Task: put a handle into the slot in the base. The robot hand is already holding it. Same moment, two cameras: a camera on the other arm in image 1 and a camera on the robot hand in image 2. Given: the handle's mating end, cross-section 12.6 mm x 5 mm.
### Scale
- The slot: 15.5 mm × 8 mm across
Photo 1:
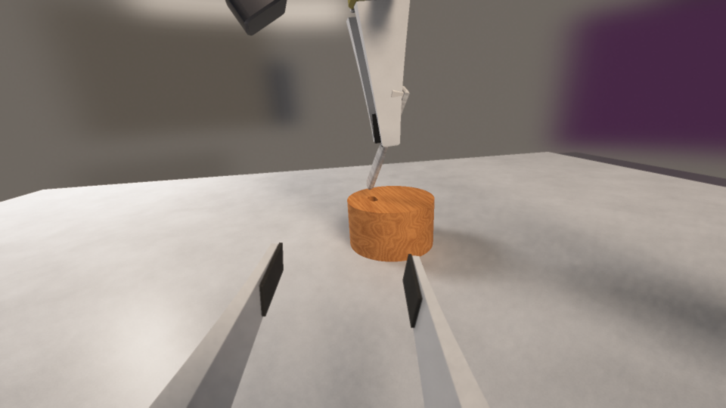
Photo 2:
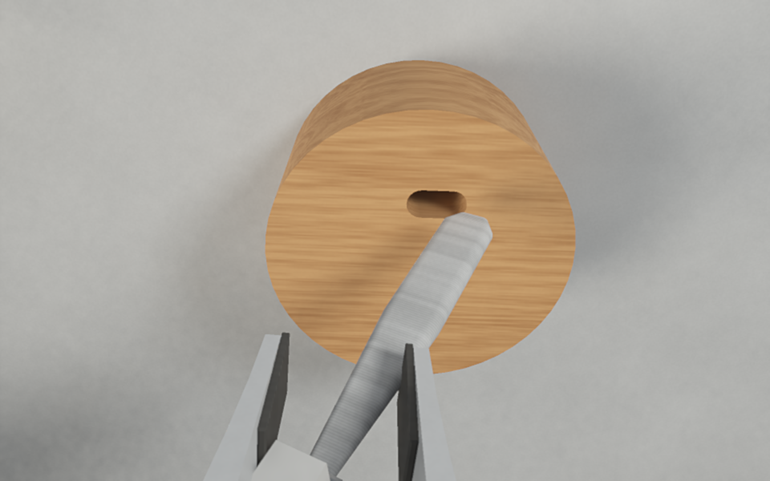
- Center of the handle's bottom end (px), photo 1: (368, 187)
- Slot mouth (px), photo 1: (372, 198)
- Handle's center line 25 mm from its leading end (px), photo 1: (376, 166)
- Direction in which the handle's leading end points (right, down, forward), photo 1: [-0.27, 0.72, 0.64]
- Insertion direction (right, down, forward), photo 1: [0.05, 0.94, 0.33]
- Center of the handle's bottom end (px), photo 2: (473, 219)
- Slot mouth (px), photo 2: (436, 204)
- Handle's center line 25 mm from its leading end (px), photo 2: (432, 286)
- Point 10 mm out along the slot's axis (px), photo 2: (439, 223)
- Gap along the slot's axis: 9.5 mm
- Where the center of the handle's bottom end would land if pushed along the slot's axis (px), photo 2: (468, 201)
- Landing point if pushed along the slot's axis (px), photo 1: (369, 196)

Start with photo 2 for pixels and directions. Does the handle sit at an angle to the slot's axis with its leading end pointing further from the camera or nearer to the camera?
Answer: Nearer

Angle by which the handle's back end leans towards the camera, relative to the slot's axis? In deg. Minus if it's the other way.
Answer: -5

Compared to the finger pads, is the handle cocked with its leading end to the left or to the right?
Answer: Right

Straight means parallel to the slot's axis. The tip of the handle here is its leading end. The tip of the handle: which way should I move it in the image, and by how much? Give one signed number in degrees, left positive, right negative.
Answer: 28°

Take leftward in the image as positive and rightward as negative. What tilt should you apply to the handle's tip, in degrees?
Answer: 28°

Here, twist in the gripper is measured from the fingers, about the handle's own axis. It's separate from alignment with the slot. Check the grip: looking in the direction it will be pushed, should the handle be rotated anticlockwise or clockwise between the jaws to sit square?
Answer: It should be rotated clockwise between the jaws.

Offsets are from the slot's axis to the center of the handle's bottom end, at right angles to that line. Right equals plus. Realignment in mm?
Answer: -8.2 mm

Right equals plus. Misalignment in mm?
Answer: 8.2 mm
